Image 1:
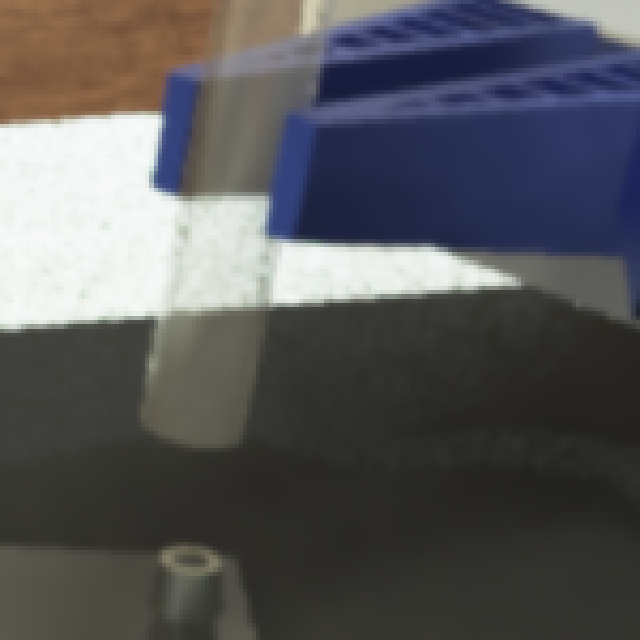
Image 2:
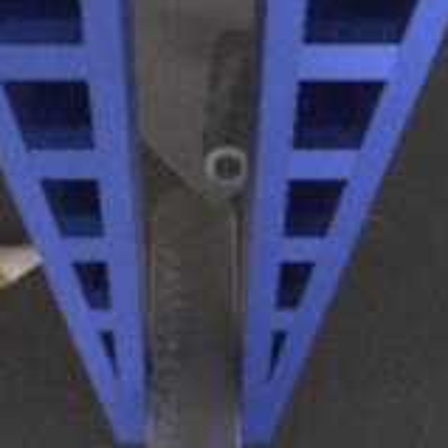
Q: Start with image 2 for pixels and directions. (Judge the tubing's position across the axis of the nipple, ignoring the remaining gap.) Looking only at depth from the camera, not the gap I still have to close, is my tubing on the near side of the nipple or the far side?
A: It's on the near side.
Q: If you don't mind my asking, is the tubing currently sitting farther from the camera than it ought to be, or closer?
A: closer
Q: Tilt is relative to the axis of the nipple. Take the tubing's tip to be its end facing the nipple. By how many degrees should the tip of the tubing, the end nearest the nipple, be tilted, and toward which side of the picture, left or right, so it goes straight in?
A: 4° to the right
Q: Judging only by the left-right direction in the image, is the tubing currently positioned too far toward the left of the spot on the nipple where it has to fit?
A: Yes
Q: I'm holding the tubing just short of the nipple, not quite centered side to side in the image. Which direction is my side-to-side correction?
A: Rightward.
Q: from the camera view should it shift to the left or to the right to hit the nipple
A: to the right
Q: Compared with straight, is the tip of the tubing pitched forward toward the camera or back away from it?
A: The tip is pitched back away from the camera.
